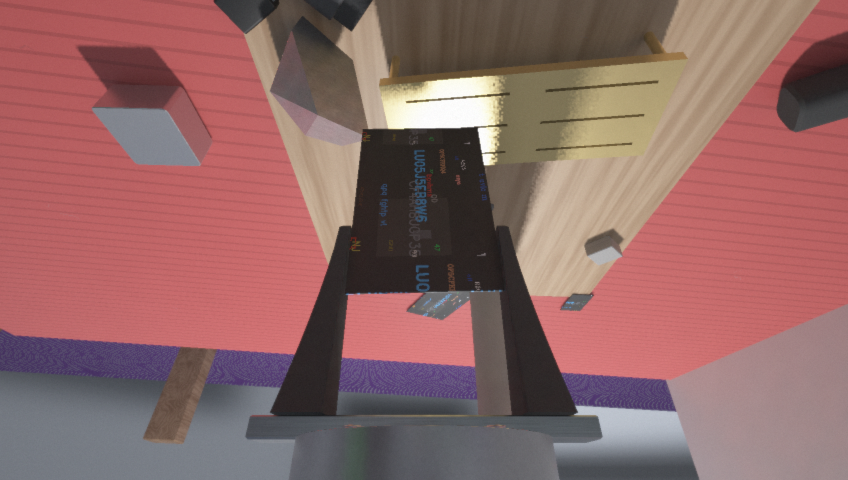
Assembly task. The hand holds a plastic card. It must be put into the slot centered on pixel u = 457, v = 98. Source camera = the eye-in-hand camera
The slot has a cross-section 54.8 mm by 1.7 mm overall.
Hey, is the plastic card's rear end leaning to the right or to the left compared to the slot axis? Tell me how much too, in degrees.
right, 3 deg
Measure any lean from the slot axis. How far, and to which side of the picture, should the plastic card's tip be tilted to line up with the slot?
3° to the right
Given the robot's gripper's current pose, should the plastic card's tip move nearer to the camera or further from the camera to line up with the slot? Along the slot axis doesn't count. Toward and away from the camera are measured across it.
further
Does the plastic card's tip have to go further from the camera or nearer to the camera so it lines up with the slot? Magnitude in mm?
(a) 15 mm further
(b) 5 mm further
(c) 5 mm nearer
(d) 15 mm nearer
b
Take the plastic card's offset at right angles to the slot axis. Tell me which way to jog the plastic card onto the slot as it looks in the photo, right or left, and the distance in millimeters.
Right, 18 millimeters
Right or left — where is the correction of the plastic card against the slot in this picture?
Right
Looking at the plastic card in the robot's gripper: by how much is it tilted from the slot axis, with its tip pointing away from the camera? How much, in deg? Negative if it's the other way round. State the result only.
-1
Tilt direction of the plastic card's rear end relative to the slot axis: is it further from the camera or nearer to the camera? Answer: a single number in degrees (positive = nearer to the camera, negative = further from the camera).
-1
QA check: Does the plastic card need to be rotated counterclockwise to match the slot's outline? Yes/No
Yes
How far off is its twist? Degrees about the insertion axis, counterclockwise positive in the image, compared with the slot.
-6
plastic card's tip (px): (420, 128)
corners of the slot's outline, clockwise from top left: (406, 100), (508, 92), (508, 95), (407, 103)
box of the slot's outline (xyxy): [406, 92, 508, 103]
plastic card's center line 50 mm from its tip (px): (422, 210)
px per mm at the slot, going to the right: 1.9
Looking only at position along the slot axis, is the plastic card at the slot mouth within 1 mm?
no
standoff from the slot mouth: 31 mm
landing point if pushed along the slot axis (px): (422, 90)
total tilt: 3 deg
